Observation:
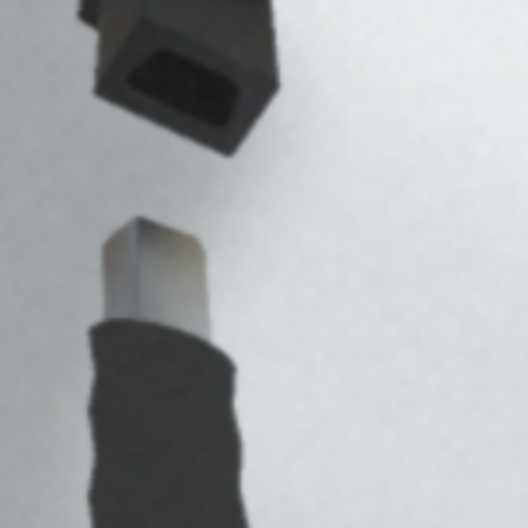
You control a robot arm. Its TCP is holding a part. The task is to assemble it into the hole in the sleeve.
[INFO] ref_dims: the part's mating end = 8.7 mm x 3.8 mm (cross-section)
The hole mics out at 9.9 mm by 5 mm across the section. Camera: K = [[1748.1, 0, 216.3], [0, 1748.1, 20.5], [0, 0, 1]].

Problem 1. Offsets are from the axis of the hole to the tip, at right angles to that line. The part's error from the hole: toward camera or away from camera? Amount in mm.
Away from camera, 6.9 mm.
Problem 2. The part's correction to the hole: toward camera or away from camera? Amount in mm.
Toward camera, 6.9 mm.
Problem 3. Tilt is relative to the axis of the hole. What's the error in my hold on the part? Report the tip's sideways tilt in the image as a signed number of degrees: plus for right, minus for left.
-2.2°
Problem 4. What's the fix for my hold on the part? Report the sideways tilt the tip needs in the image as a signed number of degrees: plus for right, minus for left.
2.2°
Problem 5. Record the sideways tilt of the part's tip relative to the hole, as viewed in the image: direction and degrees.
Left, 2.2°
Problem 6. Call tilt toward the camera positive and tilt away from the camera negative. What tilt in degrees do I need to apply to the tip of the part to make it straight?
-7.6°
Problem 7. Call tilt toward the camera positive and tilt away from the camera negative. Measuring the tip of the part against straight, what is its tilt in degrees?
+7.6°
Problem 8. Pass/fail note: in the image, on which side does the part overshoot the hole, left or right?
Left
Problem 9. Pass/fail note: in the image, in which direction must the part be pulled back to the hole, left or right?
Right
